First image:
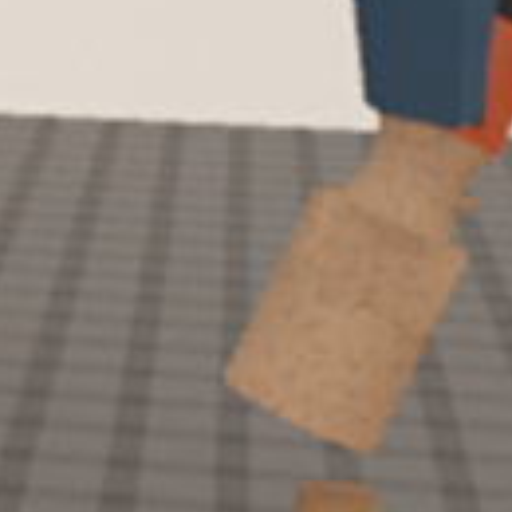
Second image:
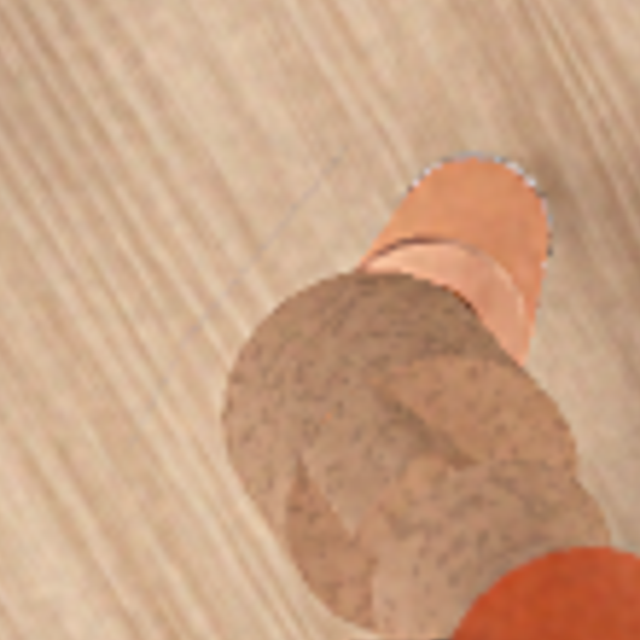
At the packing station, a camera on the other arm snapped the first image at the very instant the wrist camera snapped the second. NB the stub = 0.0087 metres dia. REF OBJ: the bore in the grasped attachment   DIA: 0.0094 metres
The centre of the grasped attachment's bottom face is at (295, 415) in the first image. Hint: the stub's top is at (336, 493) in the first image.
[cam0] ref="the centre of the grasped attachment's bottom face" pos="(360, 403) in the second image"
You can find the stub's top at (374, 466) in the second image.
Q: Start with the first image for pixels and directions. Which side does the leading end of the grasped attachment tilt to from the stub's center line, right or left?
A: Left

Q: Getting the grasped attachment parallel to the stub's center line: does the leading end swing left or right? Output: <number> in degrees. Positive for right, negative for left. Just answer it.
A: 23

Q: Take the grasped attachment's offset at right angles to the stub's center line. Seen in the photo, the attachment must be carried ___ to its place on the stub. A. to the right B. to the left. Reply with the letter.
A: A

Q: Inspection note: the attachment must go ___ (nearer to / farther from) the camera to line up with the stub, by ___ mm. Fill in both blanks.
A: Nearer to, 3.0 mm

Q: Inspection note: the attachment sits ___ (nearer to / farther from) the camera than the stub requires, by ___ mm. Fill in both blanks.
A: Farther from, 3.0 mm

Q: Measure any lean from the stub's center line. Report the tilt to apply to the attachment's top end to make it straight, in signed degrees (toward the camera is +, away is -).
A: +11°
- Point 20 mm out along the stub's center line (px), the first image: (342, 316)
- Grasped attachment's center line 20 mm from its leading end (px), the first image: (374, 255)
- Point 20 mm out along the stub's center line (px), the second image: (344, 536)
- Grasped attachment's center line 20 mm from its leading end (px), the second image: (467, 540)
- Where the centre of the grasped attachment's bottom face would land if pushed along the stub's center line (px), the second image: (371, 382)
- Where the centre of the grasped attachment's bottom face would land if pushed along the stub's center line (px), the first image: (293, 480)
